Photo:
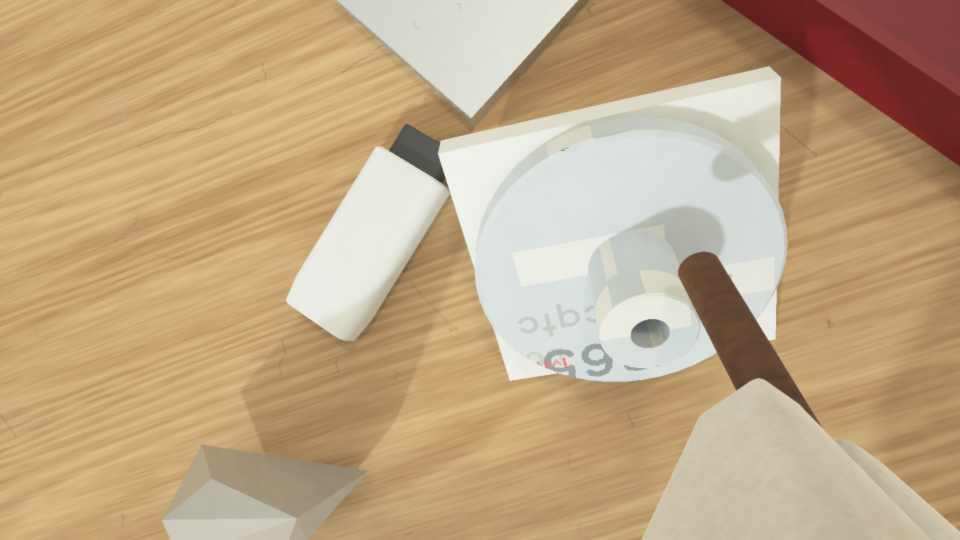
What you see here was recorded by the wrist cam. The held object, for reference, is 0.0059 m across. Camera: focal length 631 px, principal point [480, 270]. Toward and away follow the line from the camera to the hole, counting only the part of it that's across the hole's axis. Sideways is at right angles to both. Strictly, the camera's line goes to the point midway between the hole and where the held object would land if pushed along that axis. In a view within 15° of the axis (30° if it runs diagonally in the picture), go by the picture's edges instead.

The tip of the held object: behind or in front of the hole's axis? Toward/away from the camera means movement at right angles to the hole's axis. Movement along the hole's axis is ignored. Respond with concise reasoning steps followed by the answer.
Tip at [698, 268], hole at [650, 333]
Gap along the axis ≈ 2.7 mm
Pushed straight in, it lands at [694, 258]
Its miss has a component of 59.5 px toward the viewer
Scale that way ≈ 5.1 px/mm
Offset = 59.5 / 5.1 = 11.7 mm
Answer: in front
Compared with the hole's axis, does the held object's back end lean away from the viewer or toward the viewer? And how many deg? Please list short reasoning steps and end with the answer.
If it were straight, the held object would be seen about 39° from end-on
It's seen about 43° from end-on
Its back end leans 43 - 39 = 4° away from the viewer, so its tip points toward the viewer
Answer: away, 4°
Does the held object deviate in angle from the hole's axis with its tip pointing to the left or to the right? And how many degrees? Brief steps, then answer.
Tip at [698, 268]
10 mm back along its center line: [725, 315]
If it were straight, that would be at [718, 314]
The difference has a component of 6.0 px to the right
At about 8.26 px/mm, that's 6.0 / 8.26 = 0.7 mm
Its back end leans asin(0.7 / 10) = 4° that way, so its tip points to the left
Answer: left, 4°
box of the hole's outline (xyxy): [630, 318, 670, 348]
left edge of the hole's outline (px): [631, 339]
